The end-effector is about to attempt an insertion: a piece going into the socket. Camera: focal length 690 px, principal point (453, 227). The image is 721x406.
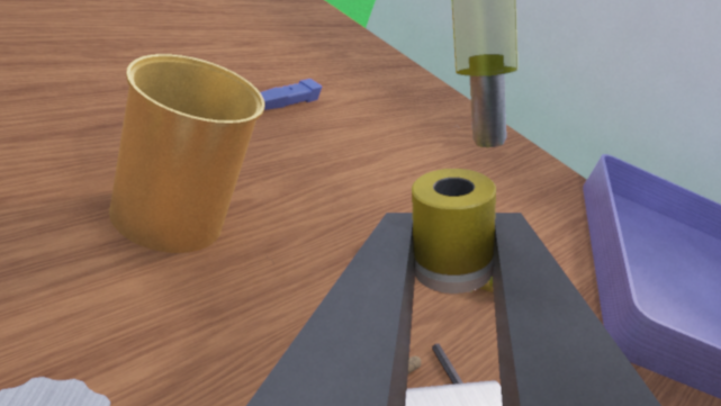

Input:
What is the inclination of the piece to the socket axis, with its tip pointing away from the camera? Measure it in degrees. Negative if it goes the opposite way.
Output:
-10

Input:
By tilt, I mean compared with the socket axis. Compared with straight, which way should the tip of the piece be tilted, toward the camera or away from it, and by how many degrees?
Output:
Away from the camera, 10°

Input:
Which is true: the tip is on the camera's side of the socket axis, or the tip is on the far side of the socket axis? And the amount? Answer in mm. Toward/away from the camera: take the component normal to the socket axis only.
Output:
8.6 mm to the far side

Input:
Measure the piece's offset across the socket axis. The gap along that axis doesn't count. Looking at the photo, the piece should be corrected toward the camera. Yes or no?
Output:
Yes

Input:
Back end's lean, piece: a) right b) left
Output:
b

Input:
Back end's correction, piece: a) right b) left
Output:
a

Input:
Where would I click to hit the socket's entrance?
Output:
(453, 186)

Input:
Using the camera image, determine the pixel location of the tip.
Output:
(489, 143)

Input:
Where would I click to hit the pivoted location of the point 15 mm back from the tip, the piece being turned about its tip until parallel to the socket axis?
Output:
(491, 79)

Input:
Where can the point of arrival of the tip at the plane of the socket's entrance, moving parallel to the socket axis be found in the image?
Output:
(489, 169)
